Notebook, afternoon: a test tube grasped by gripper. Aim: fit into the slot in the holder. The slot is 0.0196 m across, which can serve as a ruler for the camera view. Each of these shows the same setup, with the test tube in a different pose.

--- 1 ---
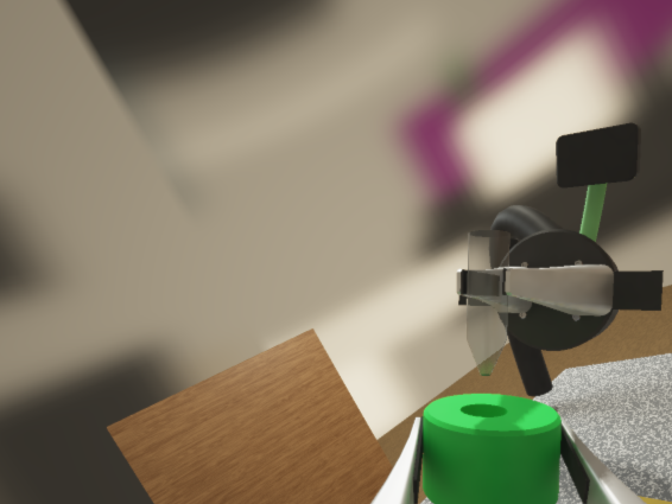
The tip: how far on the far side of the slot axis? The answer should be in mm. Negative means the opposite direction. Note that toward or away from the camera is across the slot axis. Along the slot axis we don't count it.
0
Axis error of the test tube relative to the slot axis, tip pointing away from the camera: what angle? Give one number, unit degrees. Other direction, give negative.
0
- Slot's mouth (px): (483, 410)
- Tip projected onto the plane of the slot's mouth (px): (484, 410)

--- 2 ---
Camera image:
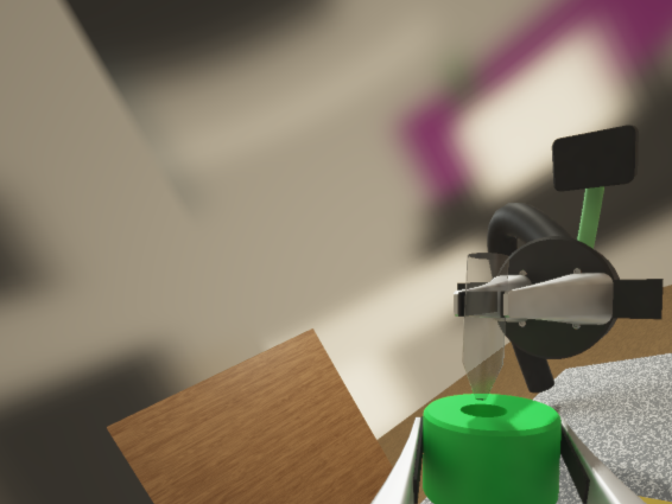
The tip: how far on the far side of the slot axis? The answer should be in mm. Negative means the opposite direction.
-5
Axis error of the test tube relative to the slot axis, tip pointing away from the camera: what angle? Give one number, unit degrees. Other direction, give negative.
-2
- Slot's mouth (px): (483, 410)
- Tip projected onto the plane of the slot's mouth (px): (480, 413)

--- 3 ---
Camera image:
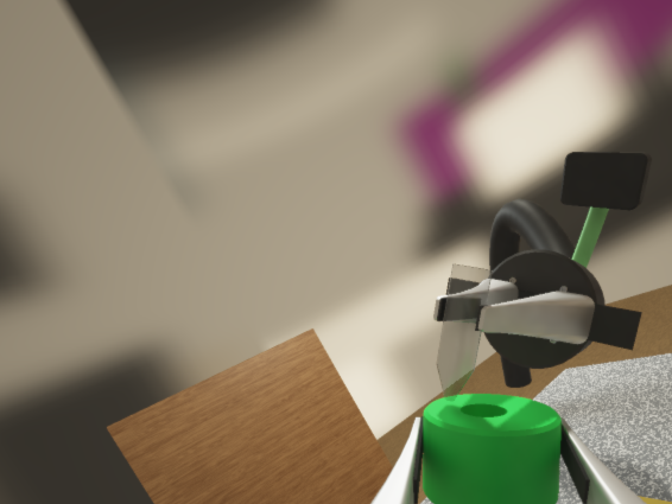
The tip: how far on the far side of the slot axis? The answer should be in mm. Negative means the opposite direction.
6
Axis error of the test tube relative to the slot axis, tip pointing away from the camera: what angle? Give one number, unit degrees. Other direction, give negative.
5
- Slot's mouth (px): (483, 410)
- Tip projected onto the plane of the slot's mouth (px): (449, 405)

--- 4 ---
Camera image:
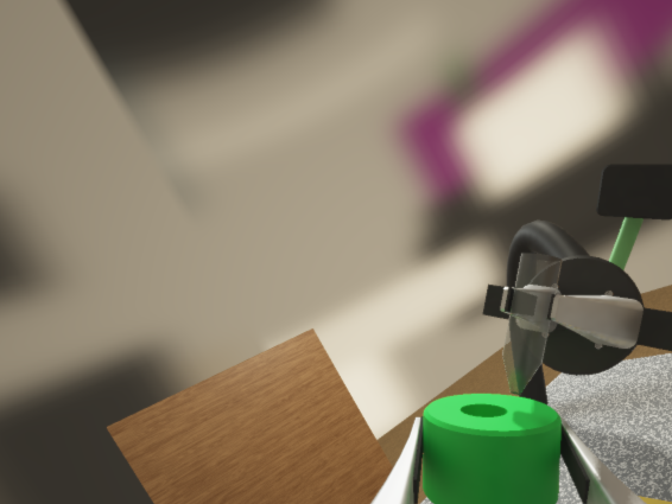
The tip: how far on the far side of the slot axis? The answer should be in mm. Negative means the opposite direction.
4
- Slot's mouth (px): (483, 410)
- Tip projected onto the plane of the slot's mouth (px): (514, 409)
